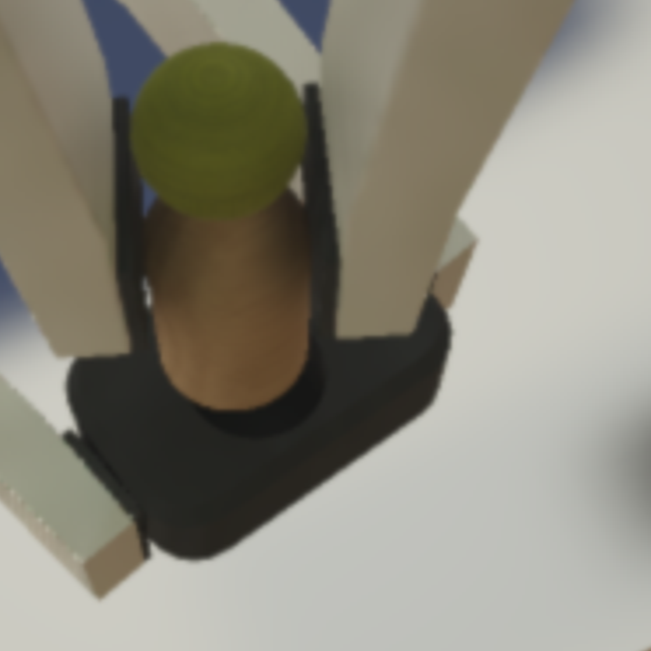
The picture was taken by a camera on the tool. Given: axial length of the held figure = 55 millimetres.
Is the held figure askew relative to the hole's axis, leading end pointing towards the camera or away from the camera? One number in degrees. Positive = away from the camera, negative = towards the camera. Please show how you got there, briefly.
Leading end at [233, 344]
50 mm back along its center line: [216, 109]
If it were straight, that would be at [216, 109]
The difference has a component of 0.0 px towards the camera
At about 8.0 px/mm, that's 0.0 / 8.0 = 0.0 mm
Its tail end leans asin(0.0 / 50) = 0° that way
So: 0
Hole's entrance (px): [255, 373]
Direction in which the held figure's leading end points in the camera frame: [0.05, 0.47, 0.88]
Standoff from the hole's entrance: 9.4 mm
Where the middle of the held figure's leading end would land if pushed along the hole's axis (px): [235, 375]
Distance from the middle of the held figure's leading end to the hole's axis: 2.8 mm
